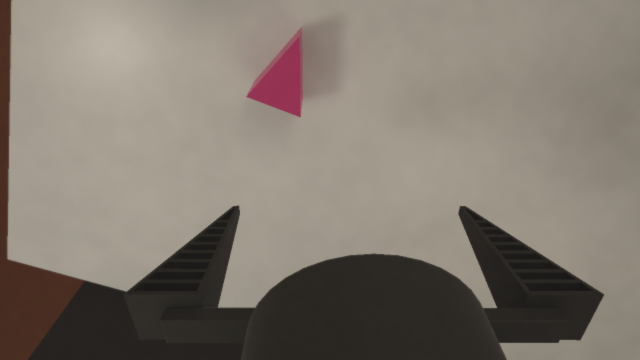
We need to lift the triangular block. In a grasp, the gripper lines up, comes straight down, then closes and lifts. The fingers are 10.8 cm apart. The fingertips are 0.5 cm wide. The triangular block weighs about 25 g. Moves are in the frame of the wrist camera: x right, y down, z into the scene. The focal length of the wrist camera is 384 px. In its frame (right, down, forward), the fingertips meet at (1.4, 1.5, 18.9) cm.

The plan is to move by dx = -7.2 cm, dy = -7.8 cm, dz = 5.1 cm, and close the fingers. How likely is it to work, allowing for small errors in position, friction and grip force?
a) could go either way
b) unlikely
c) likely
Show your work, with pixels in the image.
Open fingertips: (141, 79) and (314, 79)
Their height above the table: 2.2 cm
Way in: clear.
The fingers overlap it by 1.3 cm from their tips.
Width at the pads: 2.8 cm
Once gripped, the pads press on it about 20° from head-on.
Weight: about 25 g
Center of mass: (284, 77), 0.4 cm horizontally from the middle of where it's gripped
The pads can hold that.
Answer: c

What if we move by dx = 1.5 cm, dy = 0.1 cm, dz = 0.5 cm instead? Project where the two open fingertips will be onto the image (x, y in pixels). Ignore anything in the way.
(271, 210) and (484, 210)

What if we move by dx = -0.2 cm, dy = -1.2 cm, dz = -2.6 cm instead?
(221, 185) and (475, 185)
